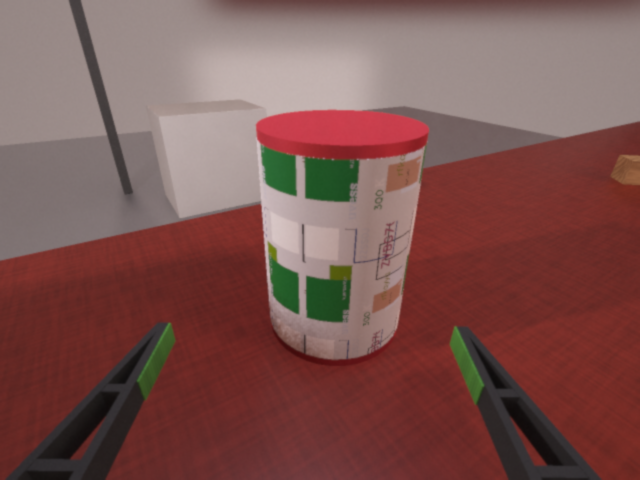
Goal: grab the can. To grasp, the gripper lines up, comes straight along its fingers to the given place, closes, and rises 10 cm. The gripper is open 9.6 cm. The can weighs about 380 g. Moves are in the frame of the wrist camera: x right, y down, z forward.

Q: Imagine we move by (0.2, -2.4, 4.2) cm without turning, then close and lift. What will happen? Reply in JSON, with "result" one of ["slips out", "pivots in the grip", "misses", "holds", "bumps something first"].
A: {"result": "slips out"}
